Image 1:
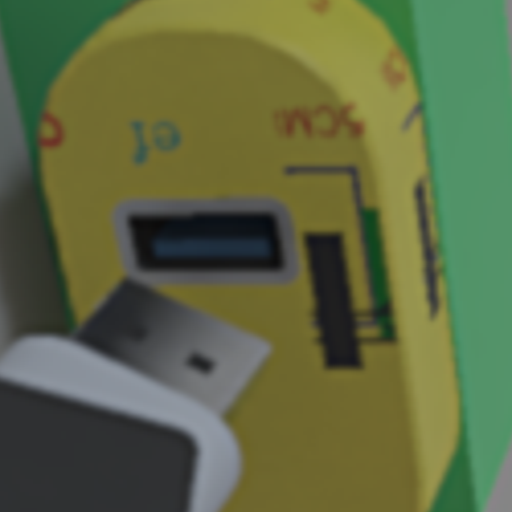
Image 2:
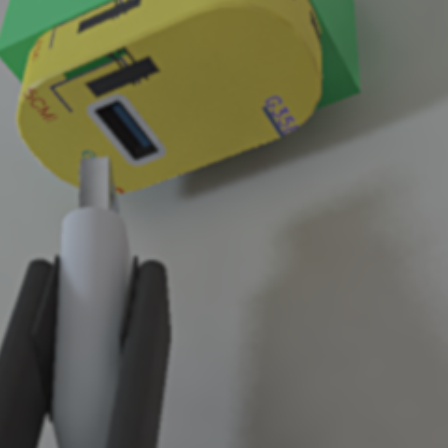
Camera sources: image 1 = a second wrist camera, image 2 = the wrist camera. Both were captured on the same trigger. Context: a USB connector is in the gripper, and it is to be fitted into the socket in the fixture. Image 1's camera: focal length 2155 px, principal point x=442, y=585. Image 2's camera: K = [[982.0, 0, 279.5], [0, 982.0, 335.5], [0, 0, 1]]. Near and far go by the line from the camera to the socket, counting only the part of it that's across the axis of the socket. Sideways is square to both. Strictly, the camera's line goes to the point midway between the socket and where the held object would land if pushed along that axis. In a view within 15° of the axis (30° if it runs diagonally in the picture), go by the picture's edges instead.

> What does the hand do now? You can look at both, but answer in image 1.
Swing the USB connector's rear end 2 deg to the right and 6 deg toward the viewer, pivoting on its tip. Roll it 27 deg anticlockwise, as seen from its rear end. Shift the USB connector 2.9 mm to the left and 3.1 mm away from the viewer. Then guide it straight in.

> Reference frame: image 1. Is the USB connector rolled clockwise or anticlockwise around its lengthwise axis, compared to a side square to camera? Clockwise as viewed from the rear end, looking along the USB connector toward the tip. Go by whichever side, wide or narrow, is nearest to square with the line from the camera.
anticlockwise
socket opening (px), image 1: x=206, y=242
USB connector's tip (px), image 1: x=191, y=331
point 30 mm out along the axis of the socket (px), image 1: x=71, y=429
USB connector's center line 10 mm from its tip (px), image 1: x=134, y=403
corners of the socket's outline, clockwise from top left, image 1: x=125, y=213, x=277, y=210, x=287, y=271, x=137, y=272
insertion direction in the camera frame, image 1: [0.22, -0.56, 0.80]
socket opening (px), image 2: x=127, y=131
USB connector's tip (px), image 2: x=100, y=183
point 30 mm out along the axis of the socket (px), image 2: x=108, y=265
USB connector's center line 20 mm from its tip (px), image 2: x=97, y=287
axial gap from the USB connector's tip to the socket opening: 16.2 mm
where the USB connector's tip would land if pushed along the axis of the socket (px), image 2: x=111, y=114
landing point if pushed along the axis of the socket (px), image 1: x=255, y=236

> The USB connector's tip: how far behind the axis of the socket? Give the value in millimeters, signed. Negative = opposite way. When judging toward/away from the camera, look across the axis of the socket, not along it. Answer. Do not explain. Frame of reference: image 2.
-3.0

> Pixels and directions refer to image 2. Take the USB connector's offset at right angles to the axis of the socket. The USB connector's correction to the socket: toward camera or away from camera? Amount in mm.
Away from camera, 3.0 mm.
